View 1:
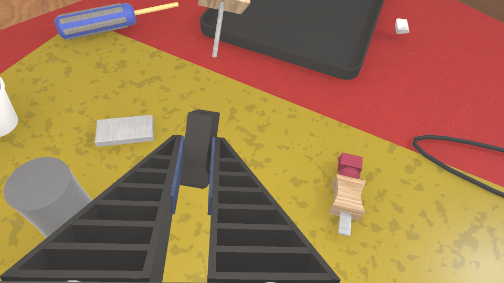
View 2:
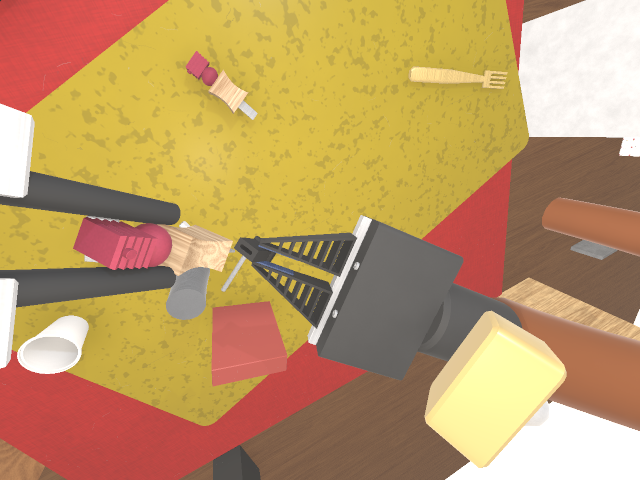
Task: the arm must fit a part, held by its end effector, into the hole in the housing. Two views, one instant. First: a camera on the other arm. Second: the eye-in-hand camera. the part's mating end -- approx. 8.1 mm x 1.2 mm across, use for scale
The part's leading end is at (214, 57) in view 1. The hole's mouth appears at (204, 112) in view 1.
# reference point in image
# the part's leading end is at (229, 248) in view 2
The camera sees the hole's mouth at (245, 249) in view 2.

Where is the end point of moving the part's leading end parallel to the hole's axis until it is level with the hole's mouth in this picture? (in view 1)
(206, 113)

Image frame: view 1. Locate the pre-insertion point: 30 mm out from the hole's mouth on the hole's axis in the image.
(216, 20)

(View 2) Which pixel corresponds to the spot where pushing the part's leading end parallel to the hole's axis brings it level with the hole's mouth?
(247, 249)

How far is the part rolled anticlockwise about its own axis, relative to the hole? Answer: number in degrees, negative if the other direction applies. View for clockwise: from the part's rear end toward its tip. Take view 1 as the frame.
13

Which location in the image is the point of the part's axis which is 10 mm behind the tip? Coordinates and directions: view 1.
(218, 25)

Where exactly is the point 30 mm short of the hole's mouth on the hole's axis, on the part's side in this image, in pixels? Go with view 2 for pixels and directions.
(212, 248)

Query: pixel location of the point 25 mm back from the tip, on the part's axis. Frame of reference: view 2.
(194, 247)

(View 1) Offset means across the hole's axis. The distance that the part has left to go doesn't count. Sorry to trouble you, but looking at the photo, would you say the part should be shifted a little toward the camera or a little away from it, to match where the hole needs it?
away

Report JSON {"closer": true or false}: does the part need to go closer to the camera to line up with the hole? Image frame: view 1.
{"closer": false}

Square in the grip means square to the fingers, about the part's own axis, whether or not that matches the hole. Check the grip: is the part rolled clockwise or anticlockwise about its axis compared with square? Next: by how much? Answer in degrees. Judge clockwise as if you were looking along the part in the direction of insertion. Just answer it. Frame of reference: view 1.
19° clockwise

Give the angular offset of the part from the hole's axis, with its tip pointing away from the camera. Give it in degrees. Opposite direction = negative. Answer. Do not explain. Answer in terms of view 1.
1

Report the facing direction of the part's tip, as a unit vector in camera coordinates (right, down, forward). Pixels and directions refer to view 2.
[0.25, 0.06, 0.97]

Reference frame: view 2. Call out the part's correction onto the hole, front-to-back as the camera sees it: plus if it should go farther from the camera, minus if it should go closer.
+1.4 mm
